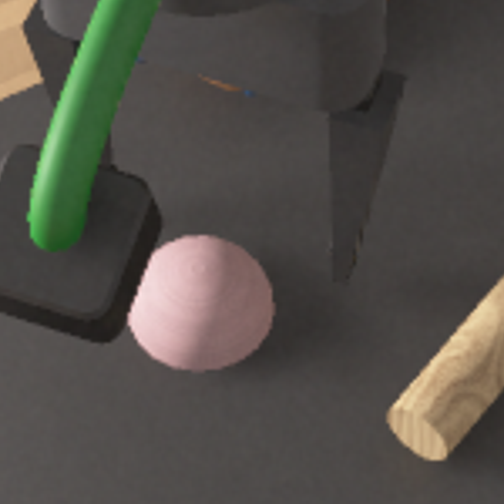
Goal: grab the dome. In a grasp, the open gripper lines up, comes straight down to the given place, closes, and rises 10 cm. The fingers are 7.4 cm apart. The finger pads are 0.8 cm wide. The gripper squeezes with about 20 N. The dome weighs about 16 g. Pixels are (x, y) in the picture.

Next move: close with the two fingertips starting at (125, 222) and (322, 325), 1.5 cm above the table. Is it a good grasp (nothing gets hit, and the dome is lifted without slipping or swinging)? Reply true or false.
false
